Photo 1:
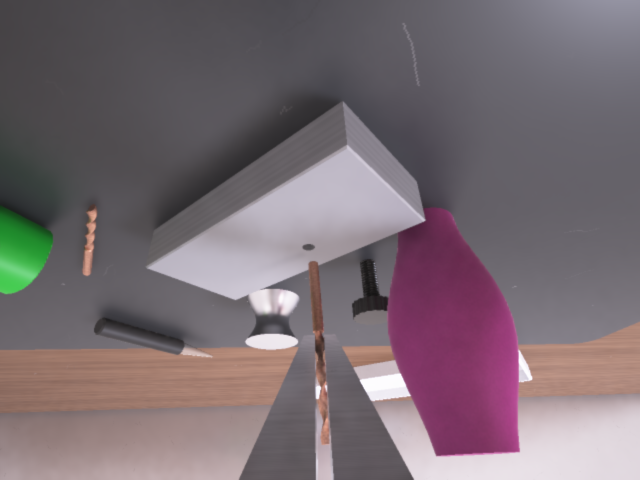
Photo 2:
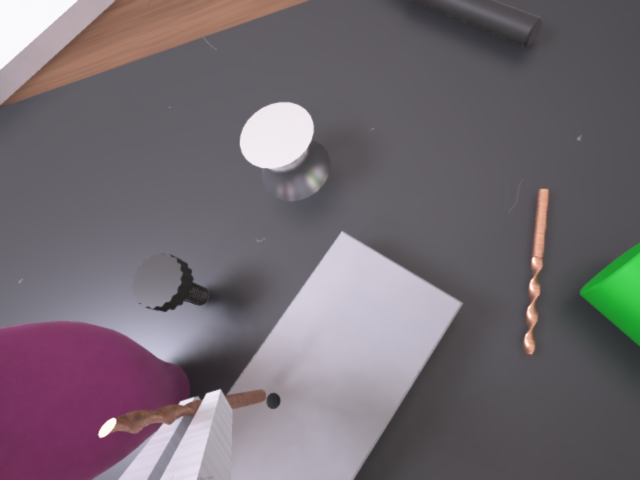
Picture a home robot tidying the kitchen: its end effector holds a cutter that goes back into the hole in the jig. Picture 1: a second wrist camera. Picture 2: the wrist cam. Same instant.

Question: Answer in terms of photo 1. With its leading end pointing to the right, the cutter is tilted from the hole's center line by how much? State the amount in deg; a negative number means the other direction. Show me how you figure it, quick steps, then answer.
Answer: Leading end at (313, 262)
50 mm back along its center line: (325, 414)
If it were straight, that would be at (317, 415)
The difference has a component of 7.4 px to the right
At about 3.47 px/mm, that's 7.4 / 3.47 = 2.1 mm
Its rear end leans asin(2.1 / 50) = 2° that way, so its leading end points to the left
So: -2
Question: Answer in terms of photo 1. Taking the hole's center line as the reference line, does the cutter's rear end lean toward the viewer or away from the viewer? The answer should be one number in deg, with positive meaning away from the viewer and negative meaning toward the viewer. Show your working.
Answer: If it were straight, the cutter would be seen about 62° from end-on
It's seen about 60° from end-on
Its rear end leans 62 - 60 = 2° toward the viewer, so its leading end points away from the viewer
So: -2
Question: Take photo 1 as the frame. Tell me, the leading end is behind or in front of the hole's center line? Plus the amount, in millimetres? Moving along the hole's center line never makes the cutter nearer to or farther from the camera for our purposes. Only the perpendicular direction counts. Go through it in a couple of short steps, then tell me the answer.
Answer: Photo 1: leading end at (313, 262), hole at (308, 247)
Photo 2: leading end at (261, 395), hole at (273, 400)
Let g be the gap along the axis, d the offset away from photo 1's camera, and s the offset to the right in photo 1
s ≈ 1.5 mm
In photo 1 it looks 5.7 mm out along the axis: 0.86 g + 0.51 d = 5.7
In photo 2 it looks -2.0 mm across the axis (down is positive): -1.0 d + 0.07 s = -2.0
Solving: g = 5.4 mm, d = 2.1 mm
So: behind, 2.1 mm
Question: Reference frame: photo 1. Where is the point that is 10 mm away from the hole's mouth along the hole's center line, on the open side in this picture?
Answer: (309, 271)
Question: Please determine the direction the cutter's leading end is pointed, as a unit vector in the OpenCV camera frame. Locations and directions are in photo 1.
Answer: [-0.08, -0.83, 0.54]
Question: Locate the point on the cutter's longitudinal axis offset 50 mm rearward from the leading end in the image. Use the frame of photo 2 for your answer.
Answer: (142, 420)
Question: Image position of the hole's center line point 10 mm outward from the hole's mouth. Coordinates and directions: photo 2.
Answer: (261, 403)
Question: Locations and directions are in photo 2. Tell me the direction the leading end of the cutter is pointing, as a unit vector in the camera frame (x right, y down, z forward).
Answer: [0.26, 0.30, 0.92]
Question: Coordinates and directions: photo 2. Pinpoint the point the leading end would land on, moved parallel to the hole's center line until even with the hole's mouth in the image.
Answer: (267, 394)
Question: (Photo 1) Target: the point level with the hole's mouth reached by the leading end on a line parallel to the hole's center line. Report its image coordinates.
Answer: (312, 250)
